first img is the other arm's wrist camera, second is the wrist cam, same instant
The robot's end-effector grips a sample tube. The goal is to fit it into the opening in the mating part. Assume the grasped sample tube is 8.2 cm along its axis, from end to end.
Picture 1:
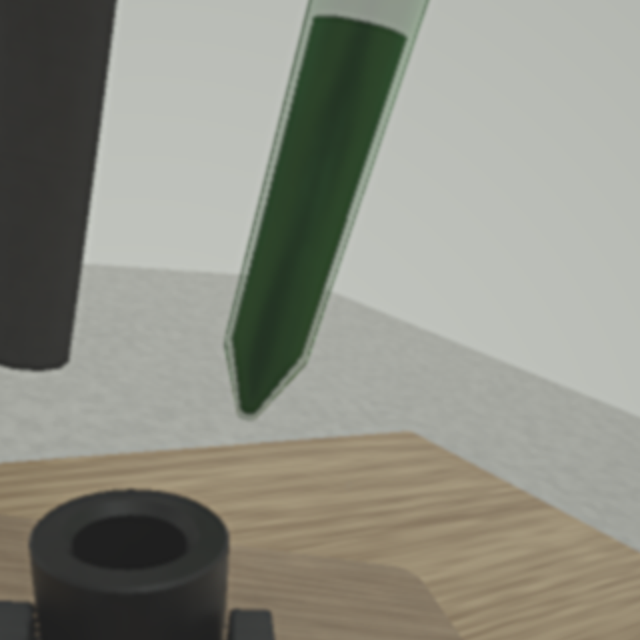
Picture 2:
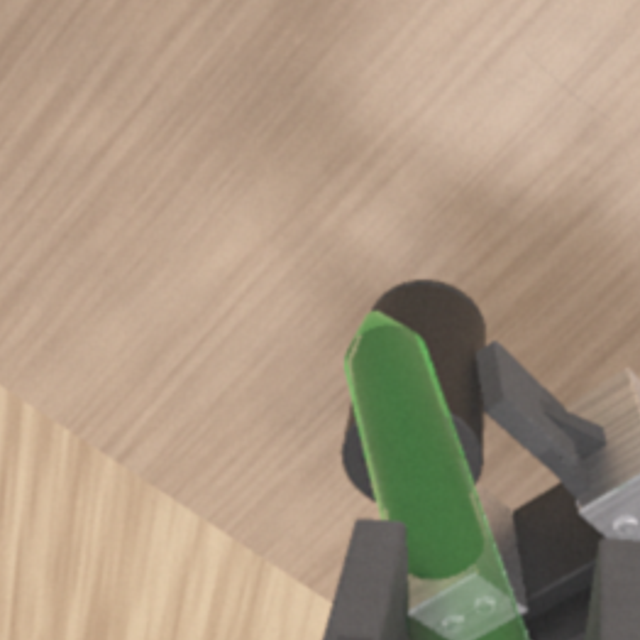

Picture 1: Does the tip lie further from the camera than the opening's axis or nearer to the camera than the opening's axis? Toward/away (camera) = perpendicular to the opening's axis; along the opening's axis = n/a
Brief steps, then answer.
Picture 1: tip at (246, 415), opening at (129, 532)
Picture 2: tip at (373, 319), opening at (412, 461)
Let g be the gap along the axis, d the offset away from picture 1's camera, and s the offset to the right in picture 1
s ≈ 14.3 mm
In picture 1 it looks 15.7 mm out along the axis: 0.86 g + 0.5 d - 0.05 s = 15.7
In picture 2 it looks -19.0 mm out along the axis: 0.64 g - 0.55 d - 0.54 s = -19.0
Solving: g = 4.3 mm, d = 25.5 mm
Answer: further
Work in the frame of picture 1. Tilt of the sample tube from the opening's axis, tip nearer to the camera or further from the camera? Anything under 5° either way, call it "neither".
further
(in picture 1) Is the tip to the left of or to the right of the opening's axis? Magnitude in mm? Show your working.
Tip at (246, 415), opening at (129, 532)
Gap along the axis ≈ 4.2 mm
Pushed straight in, it lands at (244, 443)
Its miss has a component of 112.7 px to the right
Scale that way ≈ 7.87 px/mm
Offset = 112.7 / 7.87 = 14.3 mm
Answer: right, 14.3 mm
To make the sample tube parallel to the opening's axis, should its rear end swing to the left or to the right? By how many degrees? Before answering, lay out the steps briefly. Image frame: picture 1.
Tip at (246, 415)
30 mm back along its center line: (313, 188)
If it were straight, that would be at (261, 172)
The difference has a component of 48.0 px to the right
At about 8.88 px/mm, that's 48.0 / 8.88 = 5.4 mm
Its rear end leans asin(5.4 / 30) = 10° that way, so its tip points to the left
Answer: left, 10°
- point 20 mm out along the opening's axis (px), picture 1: (124, 361)
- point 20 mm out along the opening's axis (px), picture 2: (402, 548)
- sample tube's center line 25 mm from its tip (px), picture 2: (407, 431)
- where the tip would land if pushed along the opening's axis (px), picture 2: (376, 304)
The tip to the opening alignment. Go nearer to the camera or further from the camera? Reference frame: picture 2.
further
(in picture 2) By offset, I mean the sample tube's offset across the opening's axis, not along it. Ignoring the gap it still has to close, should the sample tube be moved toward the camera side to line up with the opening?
No
